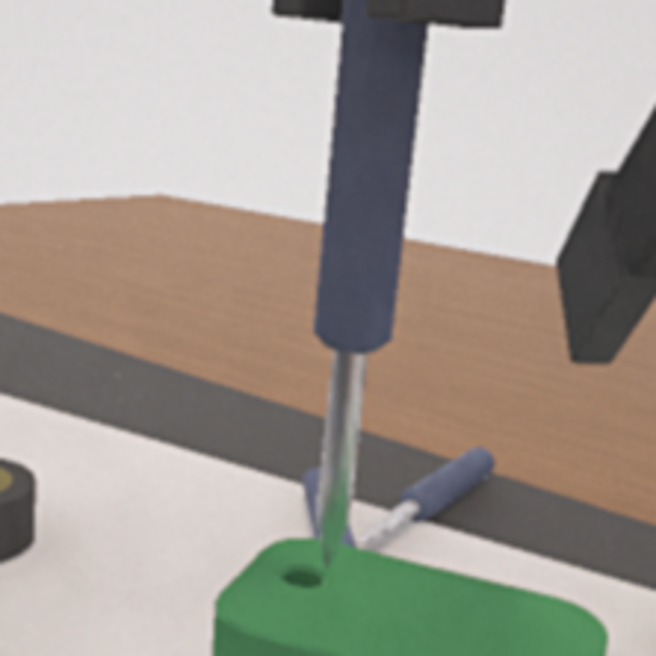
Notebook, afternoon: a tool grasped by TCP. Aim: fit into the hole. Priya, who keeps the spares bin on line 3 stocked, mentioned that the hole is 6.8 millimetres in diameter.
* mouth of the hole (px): [303, 575]
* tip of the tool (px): [327, 566]
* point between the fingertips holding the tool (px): [383, 22]
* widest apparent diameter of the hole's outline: 39 px
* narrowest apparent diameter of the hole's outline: 18 px
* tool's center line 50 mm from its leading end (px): [357, 282]
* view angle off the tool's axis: 63 degrees
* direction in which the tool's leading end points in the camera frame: [-0.07, 0.95, 0.31]
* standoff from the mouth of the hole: 2 mm
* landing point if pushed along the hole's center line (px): [326, 575]
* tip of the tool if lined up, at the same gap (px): [304, 567]

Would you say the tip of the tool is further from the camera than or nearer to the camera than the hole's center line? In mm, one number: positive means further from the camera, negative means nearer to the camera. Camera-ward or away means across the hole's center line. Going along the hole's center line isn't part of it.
1

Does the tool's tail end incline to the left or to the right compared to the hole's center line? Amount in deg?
0 degrees

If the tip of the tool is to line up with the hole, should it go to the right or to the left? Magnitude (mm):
left, 4 mm

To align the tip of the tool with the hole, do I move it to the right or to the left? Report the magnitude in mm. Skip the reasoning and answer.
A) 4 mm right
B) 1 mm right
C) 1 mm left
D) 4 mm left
D

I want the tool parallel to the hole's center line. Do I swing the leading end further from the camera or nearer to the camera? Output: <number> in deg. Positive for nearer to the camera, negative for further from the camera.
0
